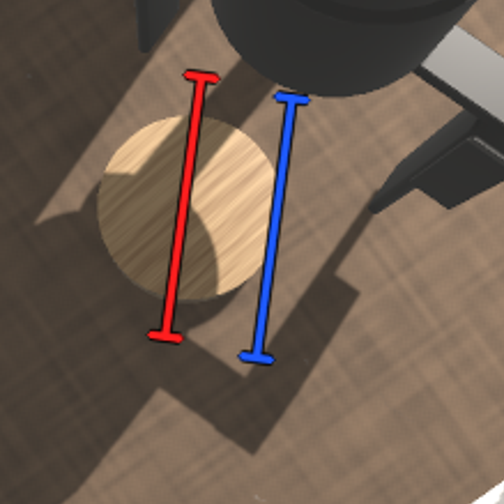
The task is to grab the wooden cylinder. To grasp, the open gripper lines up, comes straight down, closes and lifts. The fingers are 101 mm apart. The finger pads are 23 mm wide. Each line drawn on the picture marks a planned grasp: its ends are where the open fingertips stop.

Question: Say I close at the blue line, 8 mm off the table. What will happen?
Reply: It slips out as the fingers close.
